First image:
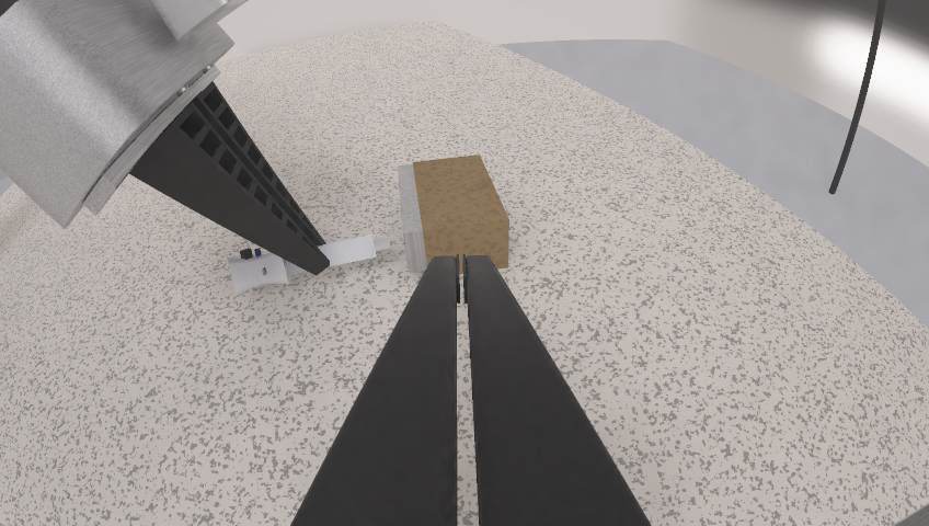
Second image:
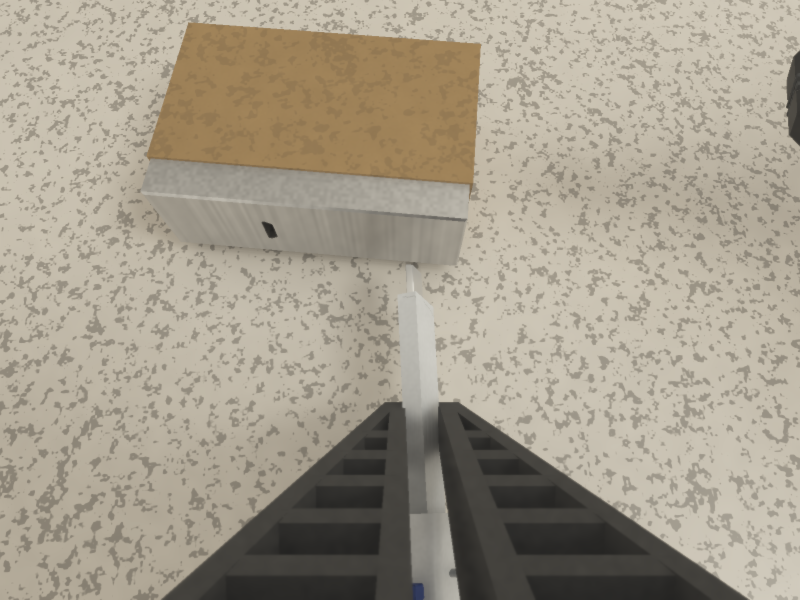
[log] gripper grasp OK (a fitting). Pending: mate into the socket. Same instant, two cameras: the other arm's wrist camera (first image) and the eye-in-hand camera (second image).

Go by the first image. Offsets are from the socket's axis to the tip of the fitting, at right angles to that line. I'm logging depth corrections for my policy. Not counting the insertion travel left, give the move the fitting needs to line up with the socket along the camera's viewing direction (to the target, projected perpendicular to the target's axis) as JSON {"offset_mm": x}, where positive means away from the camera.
{"offset_mm": 28.3}
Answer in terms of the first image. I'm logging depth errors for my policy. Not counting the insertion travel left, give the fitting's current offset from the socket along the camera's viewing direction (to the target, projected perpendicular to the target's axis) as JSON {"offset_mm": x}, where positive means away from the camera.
{"offset_mm": -28.3}
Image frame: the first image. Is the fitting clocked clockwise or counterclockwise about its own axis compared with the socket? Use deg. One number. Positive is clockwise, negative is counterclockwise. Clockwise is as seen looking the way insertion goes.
-24
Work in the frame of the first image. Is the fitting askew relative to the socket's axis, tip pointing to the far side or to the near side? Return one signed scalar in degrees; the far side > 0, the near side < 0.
7
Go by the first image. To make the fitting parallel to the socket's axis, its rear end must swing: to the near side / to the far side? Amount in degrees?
Far side, 7 deg
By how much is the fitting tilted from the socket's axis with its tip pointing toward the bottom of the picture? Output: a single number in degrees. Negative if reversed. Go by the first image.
-4
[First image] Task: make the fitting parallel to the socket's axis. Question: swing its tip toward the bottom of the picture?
Yes
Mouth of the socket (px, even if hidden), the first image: [401, 205]
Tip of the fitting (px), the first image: [389, 242]
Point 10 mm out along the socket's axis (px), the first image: [382, 208]
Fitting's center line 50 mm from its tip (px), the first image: [284, 264]
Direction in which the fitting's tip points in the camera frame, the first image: [0.96, -0.21, 0.21]
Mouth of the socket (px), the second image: [270, 230]
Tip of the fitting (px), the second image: [414, 269]
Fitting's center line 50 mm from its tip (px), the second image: [427, 519]
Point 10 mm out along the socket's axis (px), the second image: [261, 270]
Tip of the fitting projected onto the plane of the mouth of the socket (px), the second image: [416, 240]
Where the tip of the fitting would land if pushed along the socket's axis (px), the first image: [404, 240]
